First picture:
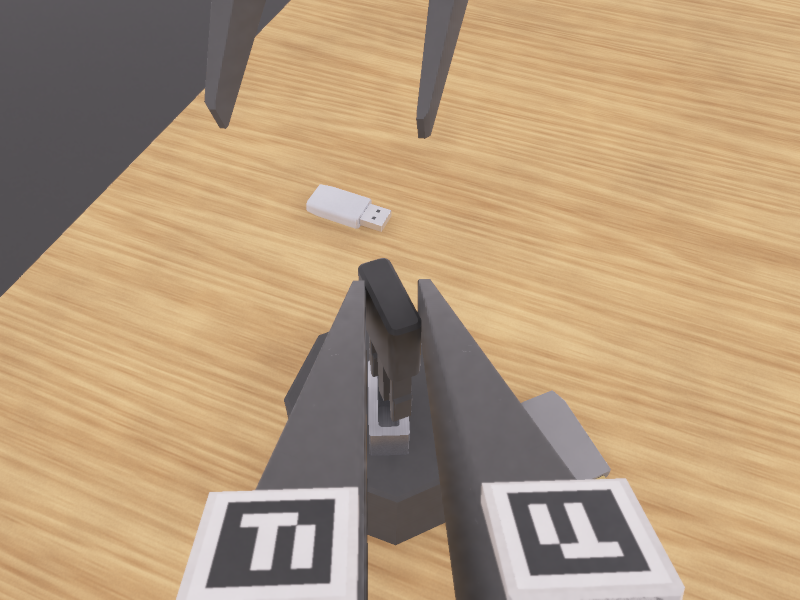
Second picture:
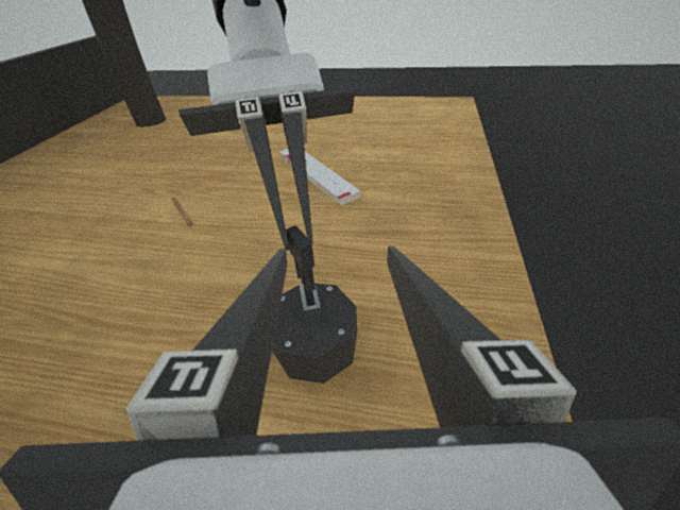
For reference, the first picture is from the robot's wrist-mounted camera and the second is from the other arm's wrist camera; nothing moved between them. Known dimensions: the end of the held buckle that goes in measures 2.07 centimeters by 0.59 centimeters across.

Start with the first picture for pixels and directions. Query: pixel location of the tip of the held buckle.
[390, 393]

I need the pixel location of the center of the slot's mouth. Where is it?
[388, 396]

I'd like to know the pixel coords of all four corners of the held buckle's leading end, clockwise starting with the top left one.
[370, 372], [388, 366], [411, 415], [392, 422]

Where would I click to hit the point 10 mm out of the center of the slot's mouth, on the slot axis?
[388, 379]

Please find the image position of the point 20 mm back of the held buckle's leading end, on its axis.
[389, 356]

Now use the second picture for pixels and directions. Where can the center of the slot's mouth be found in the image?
[309, 295]

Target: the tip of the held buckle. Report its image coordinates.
[306, 283]

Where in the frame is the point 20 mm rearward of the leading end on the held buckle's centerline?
[303, 265]

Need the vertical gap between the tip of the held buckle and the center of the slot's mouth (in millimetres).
9

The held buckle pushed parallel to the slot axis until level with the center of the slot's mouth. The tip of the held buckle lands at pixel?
[307, 291]

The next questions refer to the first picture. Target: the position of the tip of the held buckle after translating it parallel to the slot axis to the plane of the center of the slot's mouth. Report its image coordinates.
[390, 408]

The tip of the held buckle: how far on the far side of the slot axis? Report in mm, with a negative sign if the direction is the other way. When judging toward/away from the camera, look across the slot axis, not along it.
-4

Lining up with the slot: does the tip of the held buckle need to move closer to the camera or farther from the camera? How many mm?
4 mm farther

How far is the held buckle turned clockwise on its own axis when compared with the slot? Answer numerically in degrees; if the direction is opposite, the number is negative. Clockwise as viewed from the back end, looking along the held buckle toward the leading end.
-20

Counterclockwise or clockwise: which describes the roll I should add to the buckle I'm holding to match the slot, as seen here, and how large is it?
Clockwise, 20°.

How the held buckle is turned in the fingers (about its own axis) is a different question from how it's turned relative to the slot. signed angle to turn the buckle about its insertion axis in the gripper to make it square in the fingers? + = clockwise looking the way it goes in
+20°

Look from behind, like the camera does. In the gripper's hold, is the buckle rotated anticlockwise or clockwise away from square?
It's rotated anticlockwise by 20 degrees.

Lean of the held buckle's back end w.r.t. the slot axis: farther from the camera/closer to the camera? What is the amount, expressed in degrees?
1 degree farther

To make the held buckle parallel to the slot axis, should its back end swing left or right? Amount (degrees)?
1 degree right

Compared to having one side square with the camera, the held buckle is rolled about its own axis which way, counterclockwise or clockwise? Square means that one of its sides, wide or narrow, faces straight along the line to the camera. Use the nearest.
Counterclockwise
